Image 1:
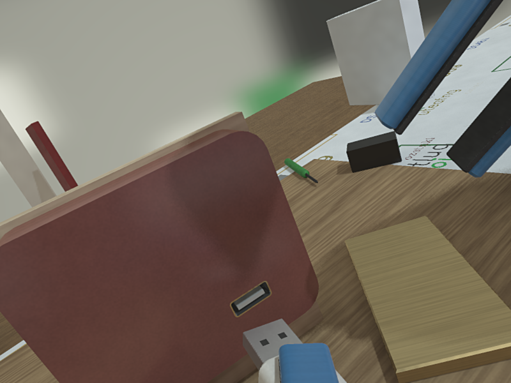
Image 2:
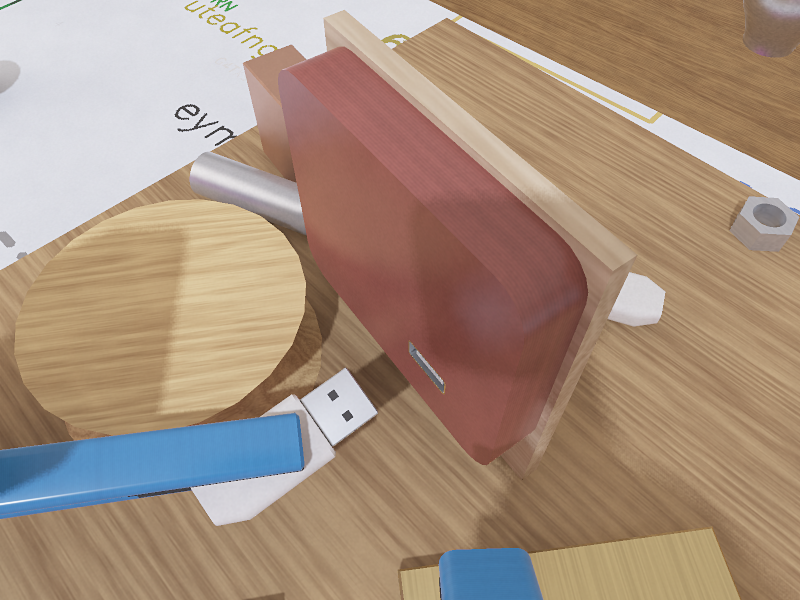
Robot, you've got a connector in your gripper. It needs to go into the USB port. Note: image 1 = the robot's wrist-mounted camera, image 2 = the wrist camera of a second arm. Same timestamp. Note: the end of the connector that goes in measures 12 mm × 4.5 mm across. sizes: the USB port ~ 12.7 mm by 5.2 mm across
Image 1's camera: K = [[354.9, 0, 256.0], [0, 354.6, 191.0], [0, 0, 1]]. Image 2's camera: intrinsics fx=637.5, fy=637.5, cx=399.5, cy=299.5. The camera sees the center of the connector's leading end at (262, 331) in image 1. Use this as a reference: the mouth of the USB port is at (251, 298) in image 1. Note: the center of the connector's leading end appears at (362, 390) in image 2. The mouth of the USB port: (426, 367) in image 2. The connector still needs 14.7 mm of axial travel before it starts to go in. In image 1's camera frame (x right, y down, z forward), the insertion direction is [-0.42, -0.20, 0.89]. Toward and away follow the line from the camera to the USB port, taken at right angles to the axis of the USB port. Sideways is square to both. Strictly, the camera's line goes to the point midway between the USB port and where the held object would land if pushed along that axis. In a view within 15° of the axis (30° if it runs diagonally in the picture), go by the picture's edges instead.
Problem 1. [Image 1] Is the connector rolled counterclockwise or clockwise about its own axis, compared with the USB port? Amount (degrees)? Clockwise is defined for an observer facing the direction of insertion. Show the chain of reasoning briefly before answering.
Across its tip, its midline runs from (242, 338) to (281, 324)
Matched to the USB port, that would run from (243, 344) to (280, 318)
So it's rolled about 21° clockwise
Answer: Clockwise, 21°
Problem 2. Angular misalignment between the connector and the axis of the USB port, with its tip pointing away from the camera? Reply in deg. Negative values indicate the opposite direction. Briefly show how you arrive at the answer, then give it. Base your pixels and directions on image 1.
If it were straight, the connector would be seen about 42° from end-on
It's seen about 51° from end-on
Its rear end leans 51 - 42 = 9° away from the camera, so its tip points toward the camera
Answer: -9
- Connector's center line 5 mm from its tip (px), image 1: (271, 343)
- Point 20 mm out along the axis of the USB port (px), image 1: (282, 334)
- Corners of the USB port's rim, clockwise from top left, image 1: (230, 303), (265, 281), (271, 293), (236, 316)
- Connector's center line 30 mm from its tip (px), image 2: (243, 476)
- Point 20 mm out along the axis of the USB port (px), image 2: (350, 415)
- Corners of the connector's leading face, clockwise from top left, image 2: (346, 366), (379, 412), (378, 414), (346, 369)
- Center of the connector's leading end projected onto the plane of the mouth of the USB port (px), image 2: (417, 356)
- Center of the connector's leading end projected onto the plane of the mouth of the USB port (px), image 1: (241, 304)
